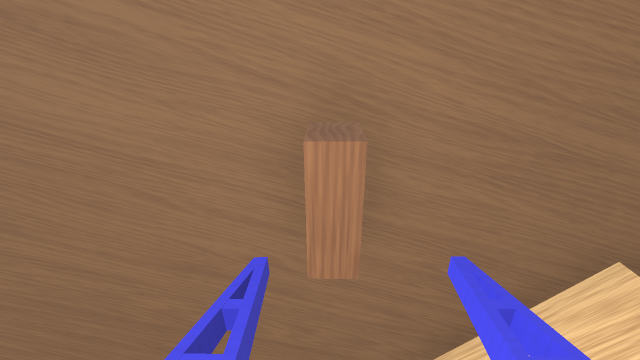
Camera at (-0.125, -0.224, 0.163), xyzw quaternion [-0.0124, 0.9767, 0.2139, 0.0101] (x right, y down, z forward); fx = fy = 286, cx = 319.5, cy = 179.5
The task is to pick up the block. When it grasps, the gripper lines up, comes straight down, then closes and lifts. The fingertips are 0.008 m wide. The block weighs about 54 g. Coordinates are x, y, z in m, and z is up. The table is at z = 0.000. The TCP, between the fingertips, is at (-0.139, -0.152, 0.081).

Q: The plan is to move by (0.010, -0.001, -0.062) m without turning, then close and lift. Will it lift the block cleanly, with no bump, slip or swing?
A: Yes.

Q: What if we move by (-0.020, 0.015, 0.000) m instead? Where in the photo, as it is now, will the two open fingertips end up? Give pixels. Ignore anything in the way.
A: (320, 296) and (492, 297)

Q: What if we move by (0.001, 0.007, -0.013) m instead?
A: (273, 257) and (432, 256)

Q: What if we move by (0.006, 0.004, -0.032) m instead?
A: (269, 225) and (409, 224)

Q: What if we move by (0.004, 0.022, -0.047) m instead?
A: (280, 237) and (400, 237)

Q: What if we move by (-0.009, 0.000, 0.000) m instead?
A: (291, 266) and (473, 265)

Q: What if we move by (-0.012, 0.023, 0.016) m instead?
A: (298, 348) and (488, 350)
